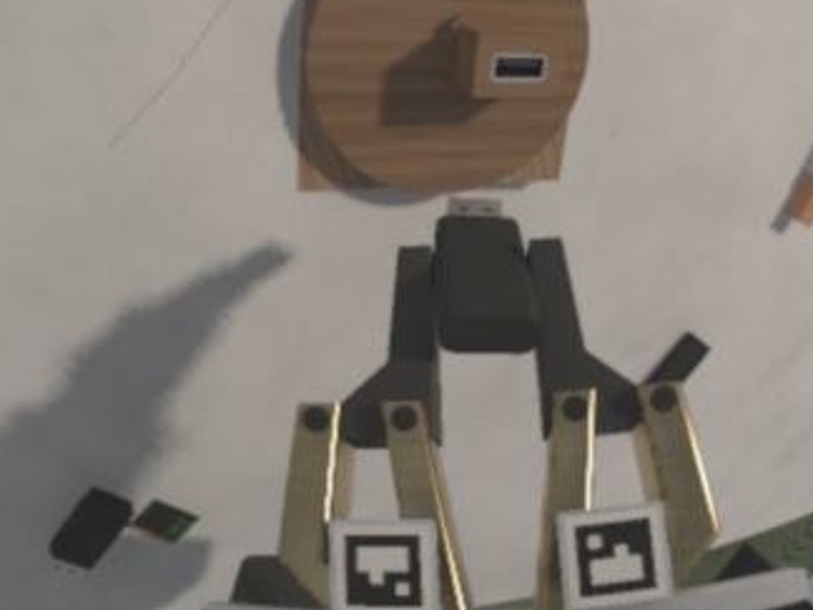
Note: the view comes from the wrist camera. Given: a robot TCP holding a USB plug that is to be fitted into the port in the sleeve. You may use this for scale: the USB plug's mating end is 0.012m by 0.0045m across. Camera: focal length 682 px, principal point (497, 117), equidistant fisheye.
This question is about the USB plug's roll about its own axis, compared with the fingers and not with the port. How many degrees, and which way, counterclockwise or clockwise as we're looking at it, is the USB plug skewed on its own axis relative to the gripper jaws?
7.7 degrees clockwise

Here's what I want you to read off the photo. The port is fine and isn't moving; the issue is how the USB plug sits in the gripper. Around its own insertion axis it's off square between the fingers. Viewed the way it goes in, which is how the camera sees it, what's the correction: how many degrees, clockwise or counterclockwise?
7.7 degrees counterclockwise

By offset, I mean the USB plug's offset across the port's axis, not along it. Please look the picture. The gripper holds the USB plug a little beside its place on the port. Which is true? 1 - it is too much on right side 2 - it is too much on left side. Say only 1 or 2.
2

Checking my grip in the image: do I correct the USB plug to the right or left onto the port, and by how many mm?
Right, 16 mm

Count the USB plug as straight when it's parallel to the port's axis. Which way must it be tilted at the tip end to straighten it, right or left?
left

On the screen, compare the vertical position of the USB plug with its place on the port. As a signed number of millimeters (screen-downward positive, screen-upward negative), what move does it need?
-27 mm

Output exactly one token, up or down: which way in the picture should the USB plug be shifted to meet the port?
up

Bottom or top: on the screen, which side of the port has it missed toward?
bottom
